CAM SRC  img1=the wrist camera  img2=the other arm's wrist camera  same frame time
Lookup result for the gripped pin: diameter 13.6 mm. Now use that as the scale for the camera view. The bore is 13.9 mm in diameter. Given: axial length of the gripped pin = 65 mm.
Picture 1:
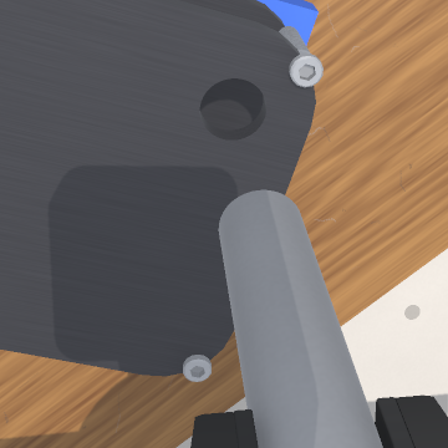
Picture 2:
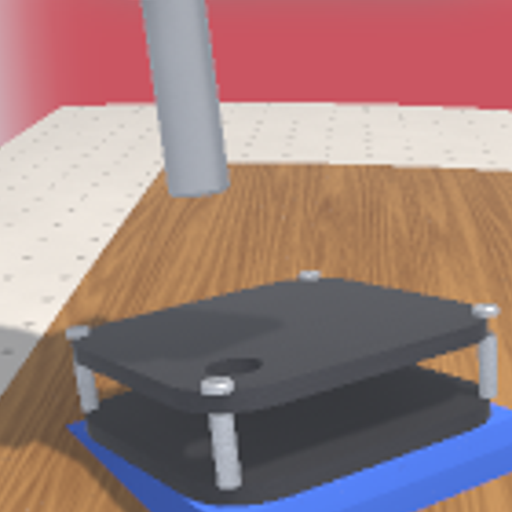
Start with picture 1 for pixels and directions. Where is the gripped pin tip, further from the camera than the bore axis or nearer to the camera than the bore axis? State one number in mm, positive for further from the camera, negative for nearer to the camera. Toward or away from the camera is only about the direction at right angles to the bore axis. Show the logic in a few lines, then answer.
Picture 1: tip at [259, 223], bore at [233, 109]
Picture 2: tip at [199, 193], bore at [233, 366]
Let g be the gap along the axis, d the offset away from picture 1's camera, and s the offset to the right in picture 1
s ≈ -0.4 mm
In picture 1 it looks 19.0 mm out along the axis: 0.4 g + 0.92 d = 19.0
In picture 2 it looks 38.8 mm out along the axis: 0.96 g + 0.14 d - 0.24 s = 38.8
Solving: g = 39.8 mm, d = 3.3 mm
Answer: 3.3
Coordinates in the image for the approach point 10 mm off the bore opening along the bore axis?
[238, 129]
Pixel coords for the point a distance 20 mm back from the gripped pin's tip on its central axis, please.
[278, 298]
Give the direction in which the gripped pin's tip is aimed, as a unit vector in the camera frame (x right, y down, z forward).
[-0.09, -0.39, 0.92]
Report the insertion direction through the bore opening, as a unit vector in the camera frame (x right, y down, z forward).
[-0.09, -0.39, 0.92]
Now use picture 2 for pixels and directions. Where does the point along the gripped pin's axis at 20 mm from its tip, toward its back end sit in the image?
[187, 104]
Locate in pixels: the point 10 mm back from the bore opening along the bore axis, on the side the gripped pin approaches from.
[228, 324]
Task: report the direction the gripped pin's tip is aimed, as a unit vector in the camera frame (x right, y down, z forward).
[0.13, 0.92, 0.37]
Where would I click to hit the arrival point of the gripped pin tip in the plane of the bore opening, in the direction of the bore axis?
[222, 365]
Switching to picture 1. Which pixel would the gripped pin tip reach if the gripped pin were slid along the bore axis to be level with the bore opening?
[234, 124]
